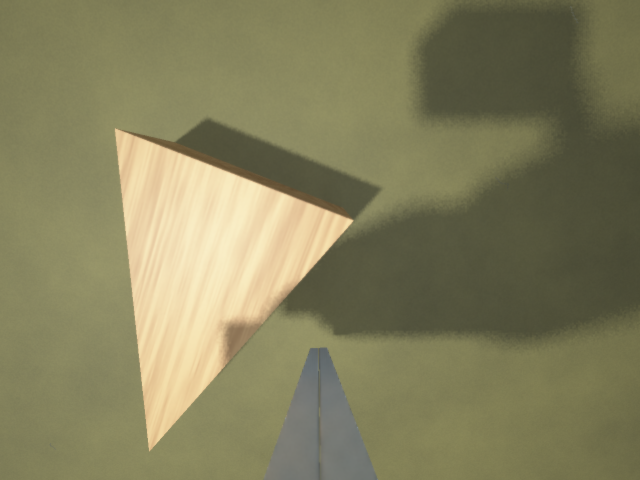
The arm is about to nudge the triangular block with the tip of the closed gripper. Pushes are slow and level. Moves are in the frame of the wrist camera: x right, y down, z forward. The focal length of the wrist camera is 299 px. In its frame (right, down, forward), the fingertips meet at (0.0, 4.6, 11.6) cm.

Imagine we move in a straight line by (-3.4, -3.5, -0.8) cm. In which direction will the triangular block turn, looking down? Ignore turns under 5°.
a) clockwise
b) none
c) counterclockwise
b

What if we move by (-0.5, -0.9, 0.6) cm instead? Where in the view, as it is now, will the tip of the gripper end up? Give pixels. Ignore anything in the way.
(307, 331)

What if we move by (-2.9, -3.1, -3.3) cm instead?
(212, 296)
